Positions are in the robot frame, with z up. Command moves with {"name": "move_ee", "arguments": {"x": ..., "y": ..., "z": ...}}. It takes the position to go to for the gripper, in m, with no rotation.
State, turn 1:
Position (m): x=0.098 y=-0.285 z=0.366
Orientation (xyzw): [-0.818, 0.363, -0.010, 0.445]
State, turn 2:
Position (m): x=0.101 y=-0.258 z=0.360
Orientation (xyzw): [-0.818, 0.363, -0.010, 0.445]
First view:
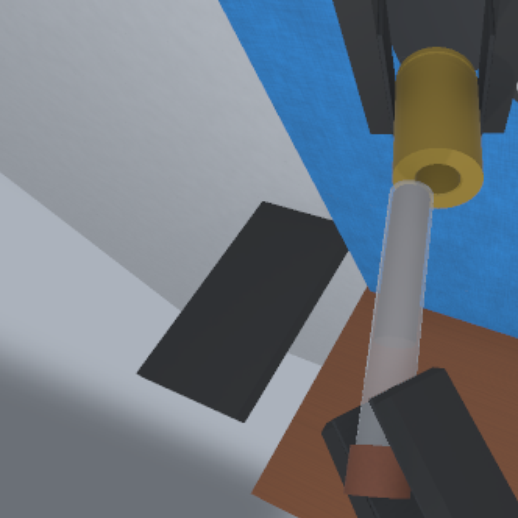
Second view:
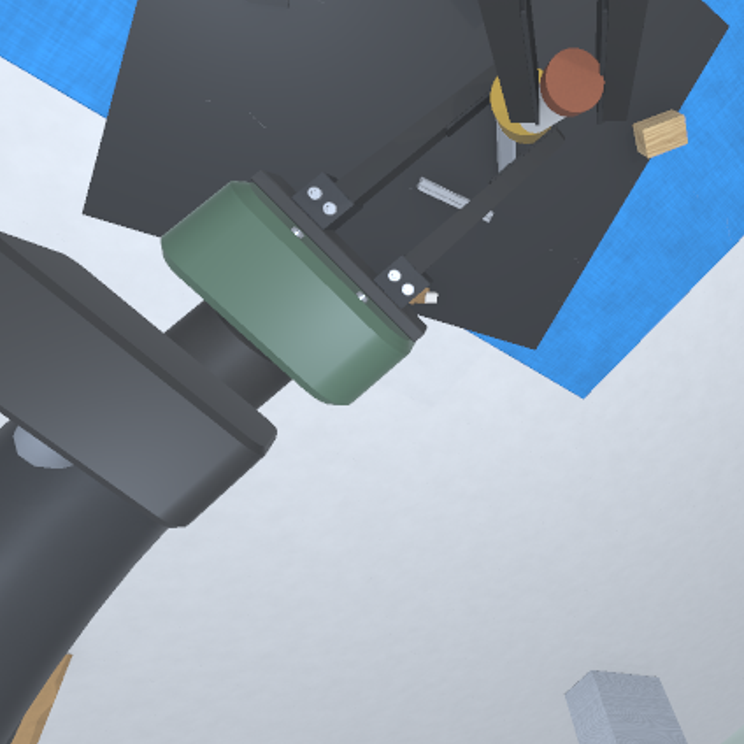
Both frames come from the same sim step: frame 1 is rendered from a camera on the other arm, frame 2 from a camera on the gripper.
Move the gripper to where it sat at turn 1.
{"name": "move_ee", "arguments": {"x": 0.098, "y": -0.285, "z": 0.366}}
